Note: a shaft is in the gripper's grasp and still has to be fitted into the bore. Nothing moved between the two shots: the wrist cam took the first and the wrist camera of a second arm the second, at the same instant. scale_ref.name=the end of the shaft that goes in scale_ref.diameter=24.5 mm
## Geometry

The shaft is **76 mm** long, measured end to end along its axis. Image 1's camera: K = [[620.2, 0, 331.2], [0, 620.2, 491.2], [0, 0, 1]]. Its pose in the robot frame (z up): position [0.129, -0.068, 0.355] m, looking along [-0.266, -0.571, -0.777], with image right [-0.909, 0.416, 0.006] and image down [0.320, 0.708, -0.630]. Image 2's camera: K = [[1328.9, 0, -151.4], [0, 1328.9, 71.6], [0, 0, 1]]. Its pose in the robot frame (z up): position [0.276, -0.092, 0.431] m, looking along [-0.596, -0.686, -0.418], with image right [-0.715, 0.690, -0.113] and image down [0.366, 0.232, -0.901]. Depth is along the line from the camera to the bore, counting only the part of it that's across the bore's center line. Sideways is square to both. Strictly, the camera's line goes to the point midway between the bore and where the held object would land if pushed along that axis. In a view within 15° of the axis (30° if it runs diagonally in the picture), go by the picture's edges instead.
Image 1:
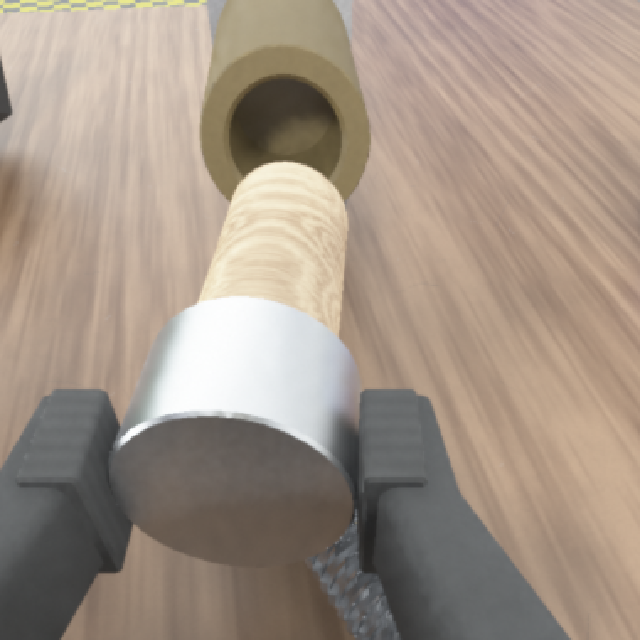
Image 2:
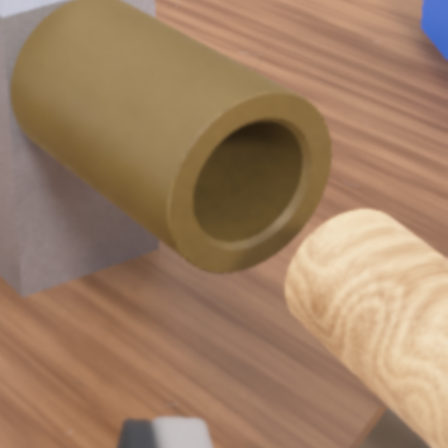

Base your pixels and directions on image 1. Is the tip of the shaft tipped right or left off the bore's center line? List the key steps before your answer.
Tip at [289, 218]
50 mm back along its center line: [258, 375]
If it were straight, that would be at [296, 374]
The difference has a component of 38.1 px left
At about 6.28 px/mm, that's 38.1 / 6.28 = 6.1 mm
Its tail end leans asin(6.1 / 50) = 7° that way, so its tip points right
So: right
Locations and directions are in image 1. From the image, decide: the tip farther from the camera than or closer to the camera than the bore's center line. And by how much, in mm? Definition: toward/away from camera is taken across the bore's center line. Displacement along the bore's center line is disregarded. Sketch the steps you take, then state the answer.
Image 1: tip at [289, 218], bore at [285, 145]
Image 2: tip at [339, 264], bore at [252, 185]
Let g be the gap along the axis, d the offset away from image 1's camera, and s the offset to the right in image 1
s ≈ 0.2 mm
In image 1 it looks 13.5 mm out along the axis: 0.37 g + 0.93 d = 13.5
In image 2 it looks 20.1 mm out along the axis: 0.74 g + 0.46 d + 0.5 s = 20.1
Solving: g = 23.9 mm, d = 5.0 mm
So: 5.0 mm farther
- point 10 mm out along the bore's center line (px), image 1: [286, 164]
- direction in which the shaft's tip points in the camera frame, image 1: [0.06, -0.78, 0.62]
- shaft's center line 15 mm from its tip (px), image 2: [392, 309]
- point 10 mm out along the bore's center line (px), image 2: [287, 207]
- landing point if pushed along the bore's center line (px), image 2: [253, 206]
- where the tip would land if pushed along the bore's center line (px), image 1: [287, 167]
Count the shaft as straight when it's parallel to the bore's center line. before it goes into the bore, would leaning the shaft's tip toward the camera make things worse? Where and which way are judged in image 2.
no
